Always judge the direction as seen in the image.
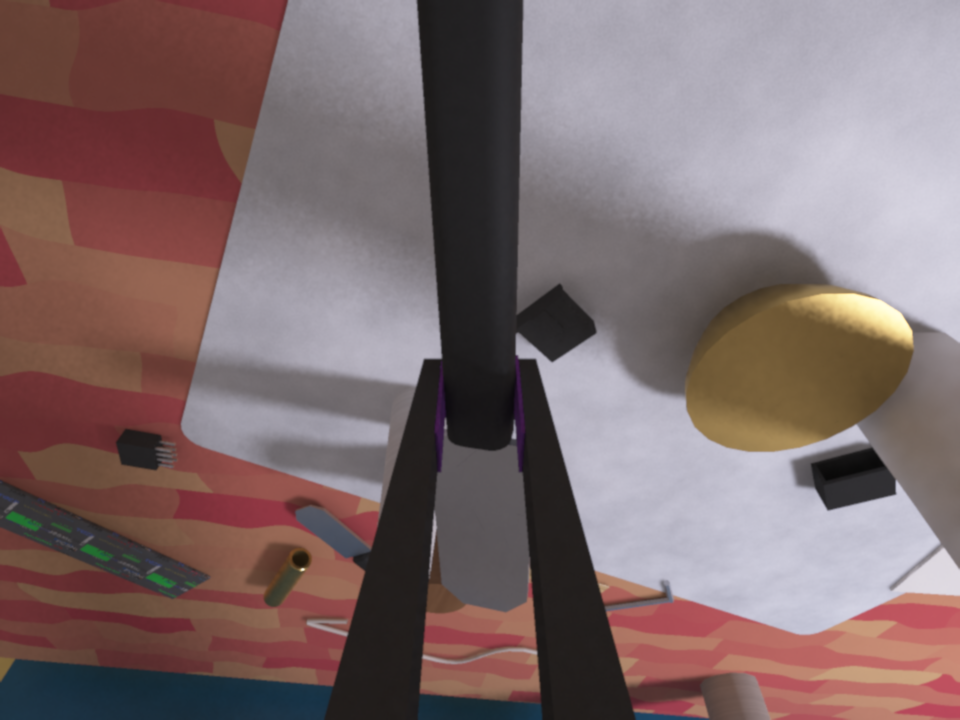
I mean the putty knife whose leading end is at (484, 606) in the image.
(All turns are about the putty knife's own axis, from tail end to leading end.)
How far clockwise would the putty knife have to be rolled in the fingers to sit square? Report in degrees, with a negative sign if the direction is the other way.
-13
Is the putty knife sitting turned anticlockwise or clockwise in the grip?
Clockwise
